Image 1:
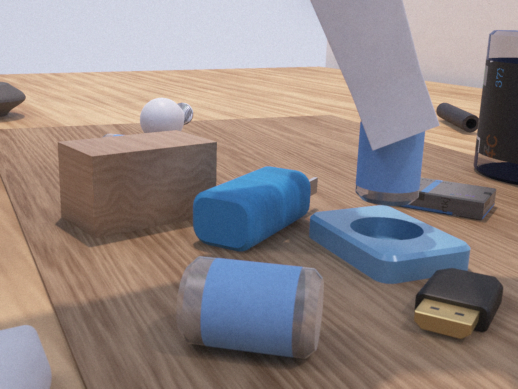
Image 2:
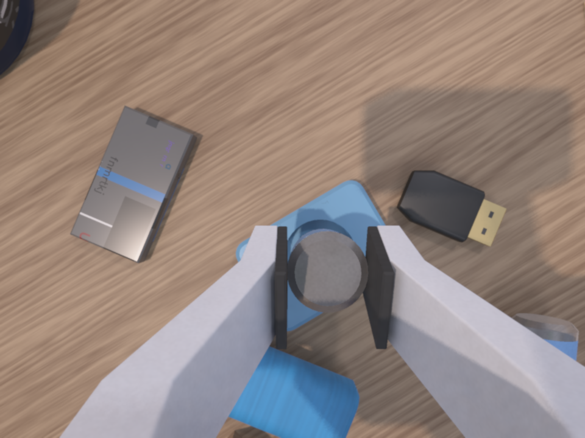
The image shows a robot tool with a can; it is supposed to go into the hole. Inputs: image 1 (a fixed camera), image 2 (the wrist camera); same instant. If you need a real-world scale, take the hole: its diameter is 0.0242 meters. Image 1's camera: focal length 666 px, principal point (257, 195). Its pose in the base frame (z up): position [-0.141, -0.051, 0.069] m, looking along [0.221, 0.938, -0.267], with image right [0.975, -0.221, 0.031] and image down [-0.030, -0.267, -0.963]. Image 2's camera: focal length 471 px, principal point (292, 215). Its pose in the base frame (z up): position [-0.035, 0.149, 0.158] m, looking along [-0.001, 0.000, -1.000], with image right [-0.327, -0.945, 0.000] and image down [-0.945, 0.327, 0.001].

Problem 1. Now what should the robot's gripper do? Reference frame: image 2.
It's lined up and straight, so push it straight in.
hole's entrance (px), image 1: (386, 227)
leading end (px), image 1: (386, 199)
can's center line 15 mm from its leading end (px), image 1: (390, 154)
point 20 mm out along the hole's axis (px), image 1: (391, 169)
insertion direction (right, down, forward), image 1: [-0.03, 0.96, 0.27]
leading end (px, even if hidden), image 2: (322, 261)
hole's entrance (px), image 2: (320, 255)
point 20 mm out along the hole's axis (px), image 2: (324, 261)
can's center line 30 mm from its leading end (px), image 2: (327, 272)
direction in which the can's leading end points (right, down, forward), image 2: [0.02, 0.00, 1.00]
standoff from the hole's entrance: 10 mm
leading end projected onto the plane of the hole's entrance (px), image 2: (320, 258)
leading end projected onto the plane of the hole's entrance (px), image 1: (383, 227)
